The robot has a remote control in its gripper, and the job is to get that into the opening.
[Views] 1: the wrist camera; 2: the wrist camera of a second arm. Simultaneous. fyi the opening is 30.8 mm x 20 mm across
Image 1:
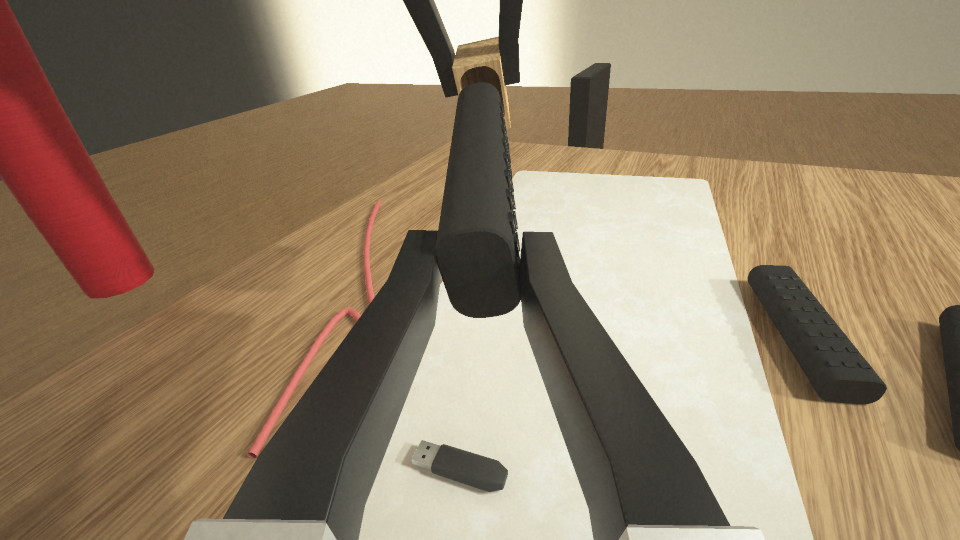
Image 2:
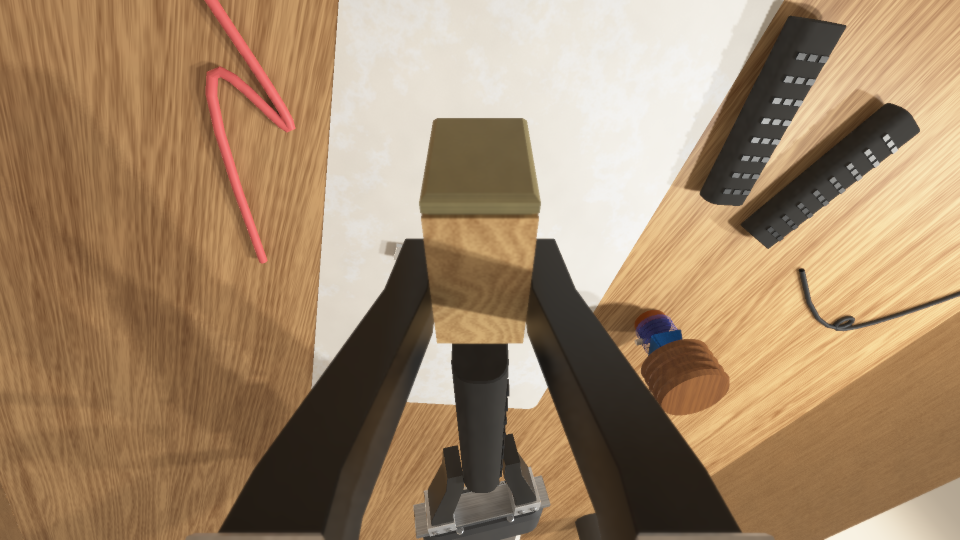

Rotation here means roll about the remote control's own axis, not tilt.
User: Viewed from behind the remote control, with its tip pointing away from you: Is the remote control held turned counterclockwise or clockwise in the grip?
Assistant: Counterclockwise
